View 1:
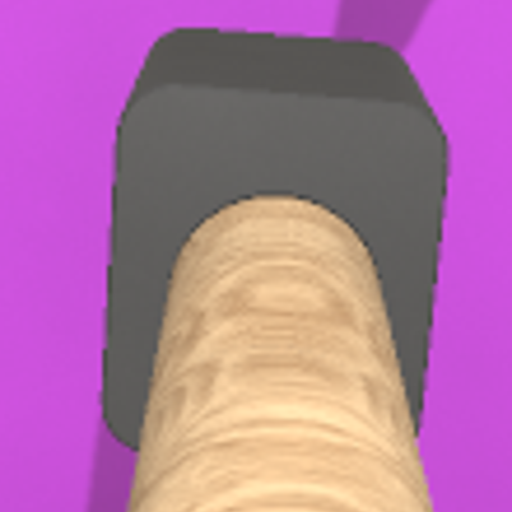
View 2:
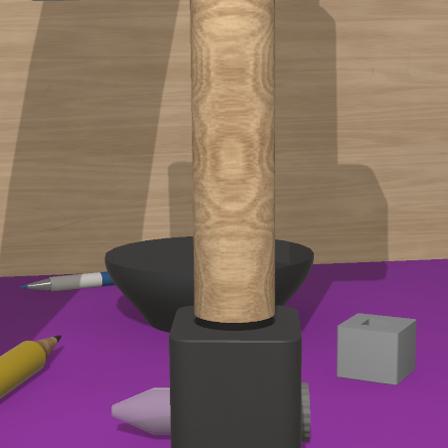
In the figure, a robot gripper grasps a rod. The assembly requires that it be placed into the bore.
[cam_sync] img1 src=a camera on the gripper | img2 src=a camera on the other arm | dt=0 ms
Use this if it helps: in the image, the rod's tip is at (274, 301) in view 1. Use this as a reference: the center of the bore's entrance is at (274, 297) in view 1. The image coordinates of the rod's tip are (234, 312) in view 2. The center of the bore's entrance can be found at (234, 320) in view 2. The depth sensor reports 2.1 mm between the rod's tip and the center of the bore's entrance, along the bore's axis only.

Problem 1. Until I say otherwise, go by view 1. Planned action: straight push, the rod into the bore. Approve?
Yes. It's lined up and straight, so push it straight in.
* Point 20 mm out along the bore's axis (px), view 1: (275, 347)
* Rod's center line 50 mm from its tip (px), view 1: (277, 450)
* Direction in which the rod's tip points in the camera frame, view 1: [0.00, -0.32, 0.95]
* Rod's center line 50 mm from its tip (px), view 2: (233, 124)
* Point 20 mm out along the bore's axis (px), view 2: (233, 247)
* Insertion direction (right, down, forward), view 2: [0.03, 0.98, 0.20]
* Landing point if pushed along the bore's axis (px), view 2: (234, 320)
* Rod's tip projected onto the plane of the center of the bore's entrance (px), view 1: (274, 296)
